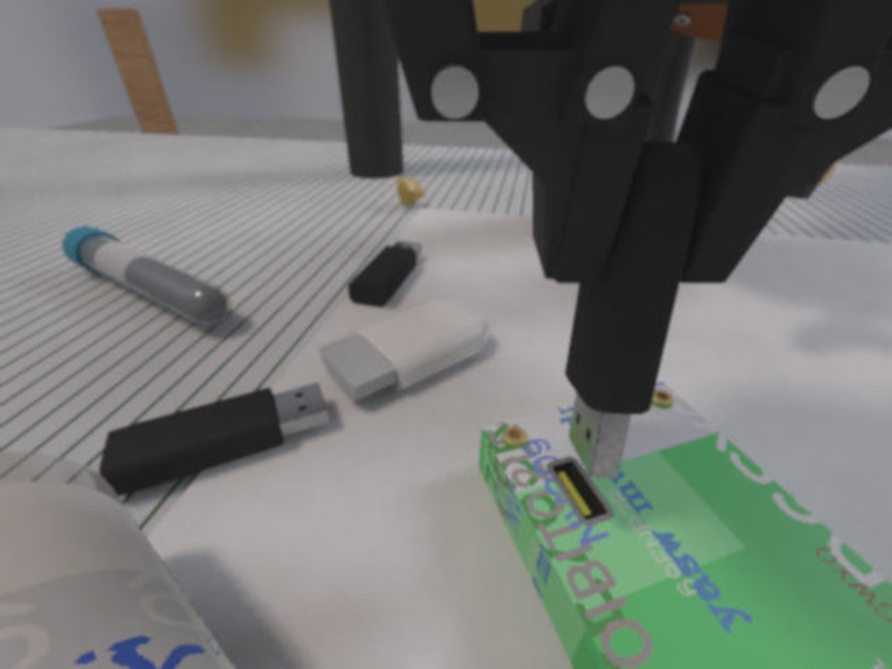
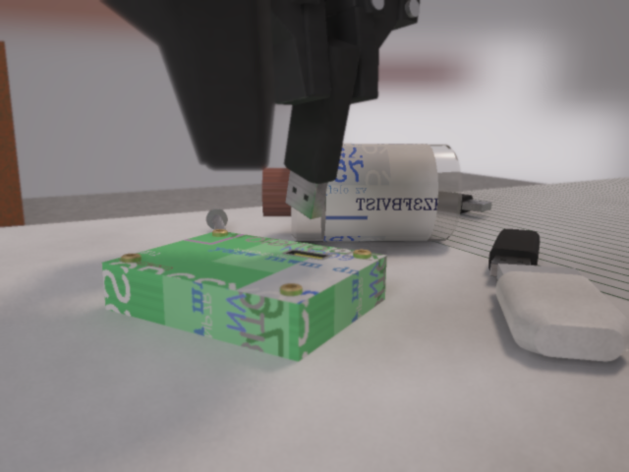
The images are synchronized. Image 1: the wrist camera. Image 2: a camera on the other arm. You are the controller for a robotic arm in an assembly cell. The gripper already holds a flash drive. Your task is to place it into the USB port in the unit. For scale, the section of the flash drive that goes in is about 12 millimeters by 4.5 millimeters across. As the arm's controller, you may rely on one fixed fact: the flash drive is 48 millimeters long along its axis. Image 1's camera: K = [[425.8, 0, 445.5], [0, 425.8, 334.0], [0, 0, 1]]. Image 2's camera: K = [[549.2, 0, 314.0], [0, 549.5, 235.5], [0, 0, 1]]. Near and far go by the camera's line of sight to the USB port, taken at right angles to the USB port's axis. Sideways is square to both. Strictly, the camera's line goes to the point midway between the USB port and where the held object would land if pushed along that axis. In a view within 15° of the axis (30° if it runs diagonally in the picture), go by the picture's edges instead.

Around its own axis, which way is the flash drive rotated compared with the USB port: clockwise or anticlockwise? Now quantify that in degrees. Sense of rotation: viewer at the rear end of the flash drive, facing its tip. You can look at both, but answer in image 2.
Clockwise, 18 degrees
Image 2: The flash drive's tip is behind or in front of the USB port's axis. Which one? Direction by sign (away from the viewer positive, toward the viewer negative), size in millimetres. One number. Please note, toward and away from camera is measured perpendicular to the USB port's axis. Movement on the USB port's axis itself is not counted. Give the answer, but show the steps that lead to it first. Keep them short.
Image 2: tip at (303, 210), USB port at (306, 254)
Image 1: tip at (590, 457), USB port at (578, 488)
Let g be the gap along the axis, d the offset away from image 2's camera, and s the offset to the right in image 2
s ≈ -1.1 mm
In image 2 it looks 13.1 mm out along the axis: 0.97 g + 0.25 d = 13.1
In image 1 it looks 5.6 mm out along the axis: 0.62 g - 0.76 d + 0.19 s = 5.6
Solving: g = 12.8 mm, d = 2.8 mm
Final answer: 2.8
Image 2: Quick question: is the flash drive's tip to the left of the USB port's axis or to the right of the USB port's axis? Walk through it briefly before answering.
Tip at (303, 210), USB port at (306, 254)
Gap along the axis ≈ 12.8 mm
Pushed straight in, it lands at (303, 252)
Its miss has a component of 3.9 px to the left
Scale that way ≈ 3.36 px/mm
Offset = 3.9 / 3.36 = 1.2 mm
Final answer: Left
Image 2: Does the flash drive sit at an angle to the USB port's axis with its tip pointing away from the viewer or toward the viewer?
Away
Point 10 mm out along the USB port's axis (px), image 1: (588, 454)
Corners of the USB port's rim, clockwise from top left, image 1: (551, 466), (572, 460), (608, 513), (585, 520)
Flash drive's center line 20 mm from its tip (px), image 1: (612, 345)
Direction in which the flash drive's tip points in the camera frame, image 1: [-0.07, 0.95, 0.30]
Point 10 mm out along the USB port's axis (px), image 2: (307, 221)
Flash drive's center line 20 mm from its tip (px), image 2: (313, 145)
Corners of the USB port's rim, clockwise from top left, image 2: (284, 253), (293, 250), (329, 255), (321, 259)
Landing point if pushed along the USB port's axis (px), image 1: (577, 502)
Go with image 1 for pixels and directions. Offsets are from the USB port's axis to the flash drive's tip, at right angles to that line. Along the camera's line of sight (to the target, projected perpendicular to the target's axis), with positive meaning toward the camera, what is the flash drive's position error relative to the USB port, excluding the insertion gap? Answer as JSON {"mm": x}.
{"mm": 3.0}
